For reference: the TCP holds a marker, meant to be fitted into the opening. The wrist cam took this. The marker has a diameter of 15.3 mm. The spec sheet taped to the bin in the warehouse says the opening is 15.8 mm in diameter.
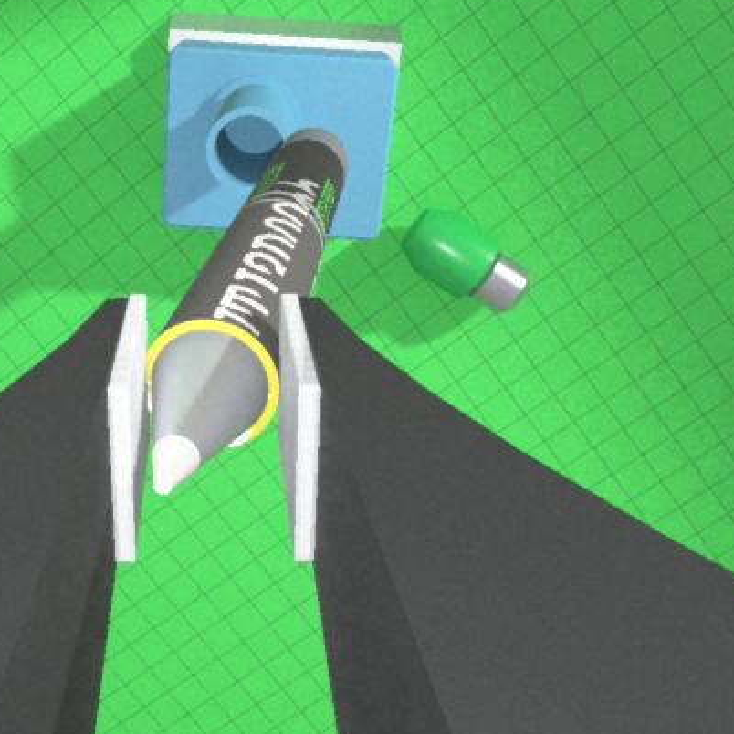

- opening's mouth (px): (249, 151)
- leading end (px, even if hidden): (312, 163)
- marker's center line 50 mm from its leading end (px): (285, 222)
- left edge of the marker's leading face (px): (281, 161)
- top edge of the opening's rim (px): (249, 115)
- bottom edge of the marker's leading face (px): (311, 194)
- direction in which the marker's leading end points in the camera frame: [0.19, -0.40, 0.90]

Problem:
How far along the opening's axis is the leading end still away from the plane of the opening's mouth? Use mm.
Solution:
Can't tell exactly when looking along the axis: about 0 to 19 mm. A look from the side would settle it.
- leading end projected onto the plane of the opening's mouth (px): (312, 154)
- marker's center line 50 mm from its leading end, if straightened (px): (317, 220)

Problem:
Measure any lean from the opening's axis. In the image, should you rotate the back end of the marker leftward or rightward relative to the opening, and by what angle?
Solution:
Rightward, 6°

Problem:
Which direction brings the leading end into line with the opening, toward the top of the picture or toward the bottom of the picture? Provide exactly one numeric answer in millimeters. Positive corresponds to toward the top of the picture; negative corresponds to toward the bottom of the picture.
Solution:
0.4

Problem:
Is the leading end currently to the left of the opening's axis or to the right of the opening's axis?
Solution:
right

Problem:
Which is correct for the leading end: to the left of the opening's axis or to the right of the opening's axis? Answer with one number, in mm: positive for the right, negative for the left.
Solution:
14.0

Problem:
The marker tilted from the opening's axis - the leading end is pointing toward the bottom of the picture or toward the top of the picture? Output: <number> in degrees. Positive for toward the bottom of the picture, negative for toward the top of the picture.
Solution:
-1

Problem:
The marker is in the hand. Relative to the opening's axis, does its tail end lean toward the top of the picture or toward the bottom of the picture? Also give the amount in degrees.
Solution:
down, 1°
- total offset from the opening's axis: 14.0 mm
